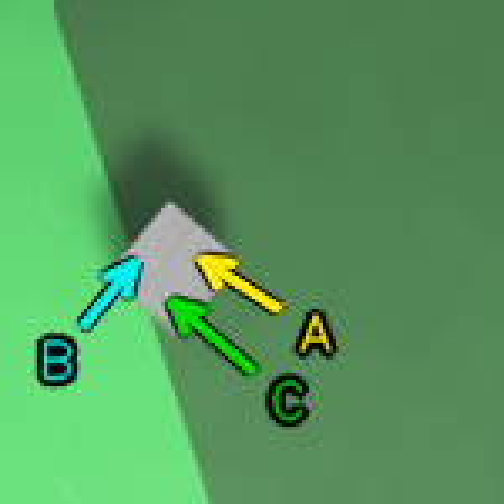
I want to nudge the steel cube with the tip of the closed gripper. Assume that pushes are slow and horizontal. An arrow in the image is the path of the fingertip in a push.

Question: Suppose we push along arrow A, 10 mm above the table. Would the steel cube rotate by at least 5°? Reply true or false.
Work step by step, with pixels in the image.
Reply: The push goes from (277, 308) to (202, 259).
In the image, it goes mostly left.
The center of mass is at (173, 272).
The push's line passes above the center of mass.
Pushing left, above the center of mass, turns it counterclockwise.
Answer: true
